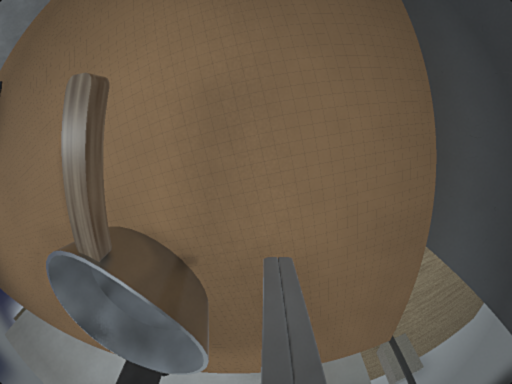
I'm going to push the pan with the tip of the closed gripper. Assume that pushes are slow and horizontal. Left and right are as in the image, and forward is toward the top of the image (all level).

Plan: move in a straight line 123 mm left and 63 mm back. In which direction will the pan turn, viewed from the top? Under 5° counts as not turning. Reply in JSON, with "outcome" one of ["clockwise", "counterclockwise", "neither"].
{"outcome": "counterclockwise"}

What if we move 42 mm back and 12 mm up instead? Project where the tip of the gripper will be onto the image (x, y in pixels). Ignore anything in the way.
[274, 327]

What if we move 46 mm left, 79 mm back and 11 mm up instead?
[207, 348]

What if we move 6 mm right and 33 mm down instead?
[281, 230]

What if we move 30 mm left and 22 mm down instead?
[224, 237]

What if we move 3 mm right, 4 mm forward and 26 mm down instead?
[279, 230]

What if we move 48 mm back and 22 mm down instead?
[271, 294]
